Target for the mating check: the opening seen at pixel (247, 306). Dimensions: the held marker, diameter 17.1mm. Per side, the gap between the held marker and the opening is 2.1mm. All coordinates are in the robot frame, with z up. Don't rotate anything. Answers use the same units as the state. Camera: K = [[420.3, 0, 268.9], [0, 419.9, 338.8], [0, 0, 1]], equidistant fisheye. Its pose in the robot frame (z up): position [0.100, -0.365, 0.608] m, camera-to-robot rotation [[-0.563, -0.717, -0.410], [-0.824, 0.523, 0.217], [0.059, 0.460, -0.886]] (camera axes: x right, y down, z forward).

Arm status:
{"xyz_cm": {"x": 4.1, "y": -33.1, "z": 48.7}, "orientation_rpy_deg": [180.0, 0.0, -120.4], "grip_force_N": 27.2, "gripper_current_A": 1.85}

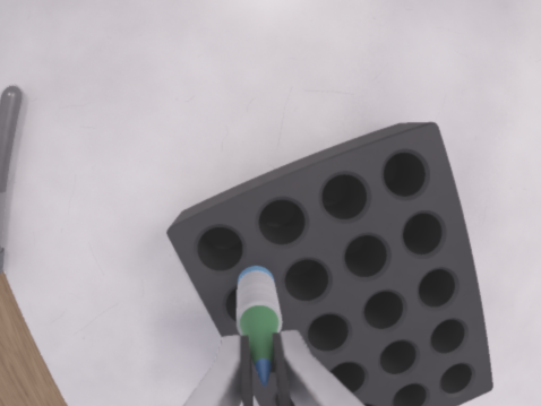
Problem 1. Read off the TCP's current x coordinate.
4.1 cm

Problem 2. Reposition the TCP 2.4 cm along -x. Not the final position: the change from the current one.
{"x": -2.4, "y": 0.0, "z": 0.0}
